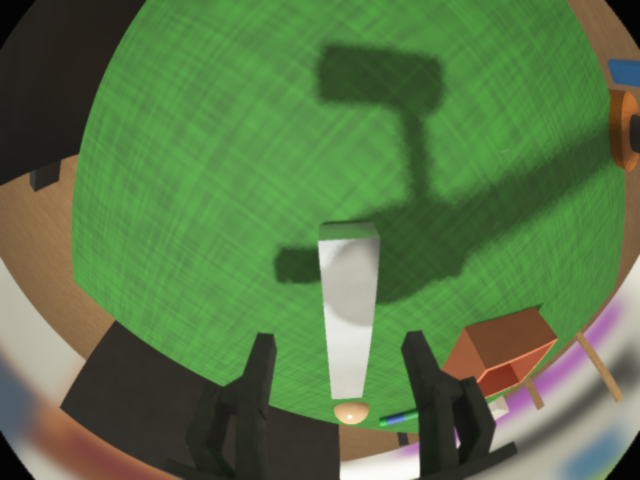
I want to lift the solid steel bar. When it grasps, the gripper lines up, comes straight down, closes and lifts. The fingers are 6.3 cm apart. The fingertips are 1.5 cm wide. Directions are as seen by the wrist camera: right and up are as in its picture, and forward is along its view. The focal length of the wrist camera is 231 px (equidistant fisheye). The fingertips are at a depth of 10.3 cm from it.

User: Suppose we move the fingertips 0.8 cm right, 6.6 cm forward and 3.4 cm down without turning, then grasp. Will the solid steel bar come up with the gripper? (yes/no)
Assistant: yes

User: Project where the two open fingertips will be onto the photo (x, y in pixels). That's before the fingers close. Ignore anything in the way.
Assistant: (303, 345) and (382, 344)
